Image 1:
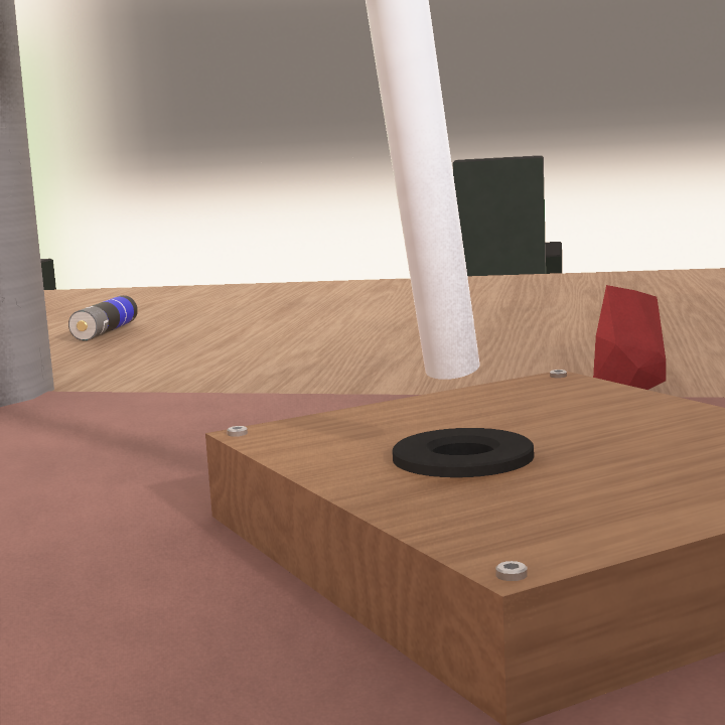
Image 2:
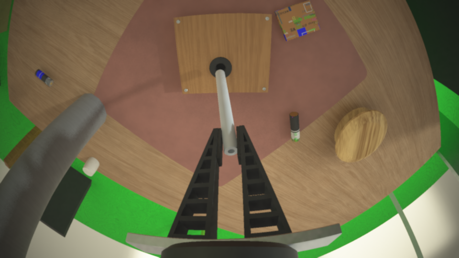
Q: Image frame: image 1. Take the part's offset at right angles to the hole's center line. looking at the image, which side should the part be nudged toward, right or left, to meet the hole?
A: right
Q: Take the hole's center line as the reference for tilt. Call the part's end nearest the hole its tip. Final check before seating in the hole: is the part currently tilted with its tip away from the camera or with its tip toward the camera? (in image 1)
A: It is tilted with its tip 12° away from the camera.
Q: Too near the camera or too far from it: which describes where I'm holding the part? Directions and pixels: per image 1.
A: Too near the camera.
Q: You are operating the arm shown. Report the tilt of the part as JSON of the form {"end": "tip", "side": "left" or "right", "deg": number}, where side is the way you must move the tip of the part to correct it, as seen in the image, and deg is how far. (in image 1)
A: {"end": "tip", "side": "left", "deg": 6}
